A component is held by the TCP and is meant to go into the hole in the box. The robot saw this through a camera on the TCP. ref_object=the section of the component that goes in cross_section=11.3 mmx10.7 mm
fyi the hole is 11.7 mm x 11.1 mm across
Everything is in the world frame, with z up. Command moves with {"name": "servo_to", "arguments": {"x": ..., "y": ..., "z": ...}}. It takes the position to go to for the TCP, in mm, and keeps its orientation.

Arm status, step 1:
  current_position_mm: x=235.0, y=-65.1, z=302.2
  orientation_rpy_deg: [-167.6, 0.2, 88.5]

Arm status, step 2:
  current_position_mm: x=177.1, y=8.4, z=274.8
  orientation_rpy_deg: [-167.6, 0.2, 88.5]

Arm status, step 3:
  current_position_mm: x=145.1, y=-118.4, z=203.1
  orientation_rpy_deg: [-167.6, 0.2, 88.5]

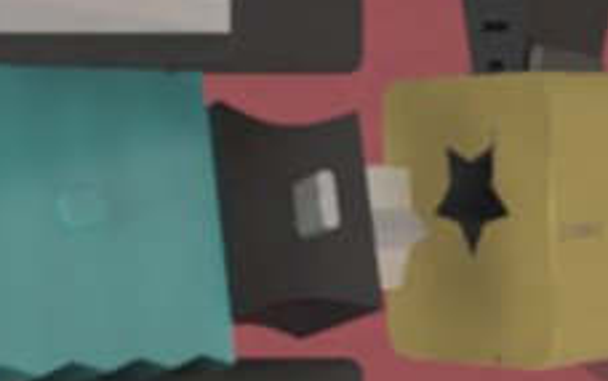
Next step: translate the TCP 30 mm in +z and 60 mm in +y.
{"name": "servo_to", "arguments": {"x": 145.1, "y": -58.4, "z": 233.1}}
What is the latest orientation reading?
[-167.6, 0.2, 88.5]
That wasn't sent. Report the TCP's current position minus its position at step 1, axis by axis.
x=-89.9, y=-53.3, z=-99.1
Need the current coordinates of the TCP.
x=145.1, y=-118.4, z=203.1
